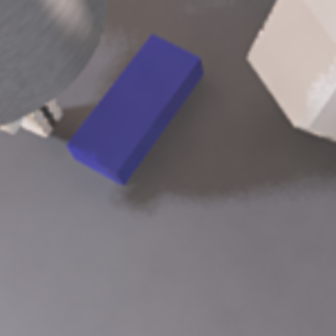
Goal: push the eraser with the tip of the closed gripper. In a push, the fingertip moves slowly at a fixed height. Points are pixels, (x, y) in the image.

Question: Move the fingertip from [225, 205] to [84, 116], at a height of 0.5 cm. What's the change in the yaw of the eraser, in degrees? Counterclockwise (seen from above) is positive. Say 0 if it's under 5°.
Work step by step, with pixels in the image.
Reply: In the image, it goes mostly left.
The center of mass is at [138, 108].
The push's line passes below the center of mass.
Pushing left, below the center of mass, turns it clockwise.
Answer: -52
